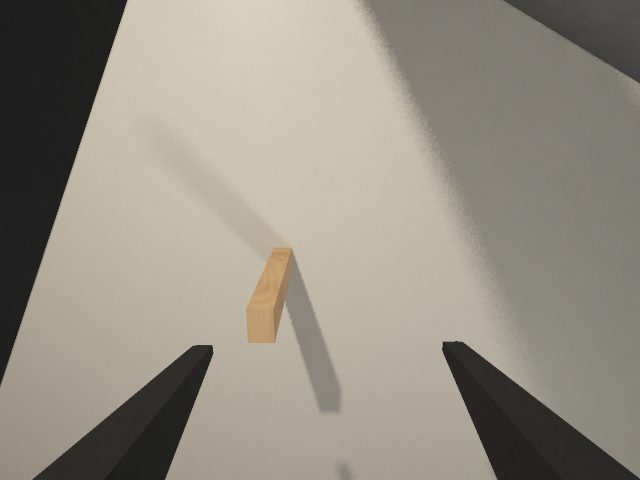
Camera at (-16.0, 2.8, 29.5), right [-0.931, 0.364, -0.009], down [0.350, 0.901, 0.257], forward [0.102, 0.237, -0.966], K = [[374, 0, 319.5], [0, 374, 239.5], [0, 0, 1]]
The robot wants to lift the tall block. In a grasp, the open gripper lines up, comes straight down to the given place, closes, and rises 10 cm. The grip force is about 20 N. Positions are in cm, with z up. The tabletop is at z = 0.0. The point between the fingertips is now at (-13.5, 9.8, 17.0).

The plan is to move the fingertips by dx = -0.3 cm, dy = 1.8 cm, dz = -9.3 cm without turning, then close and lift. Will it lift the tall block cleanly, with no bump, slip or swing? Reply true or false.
false

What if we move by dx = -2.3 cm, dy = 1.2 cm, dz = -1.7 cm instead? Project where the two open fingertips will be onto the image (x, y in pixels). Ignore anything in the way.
(287, 334) and (491, 330)

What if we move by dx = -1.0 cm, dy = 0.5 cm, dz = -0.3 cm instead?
(244, 348) and (468, 345)
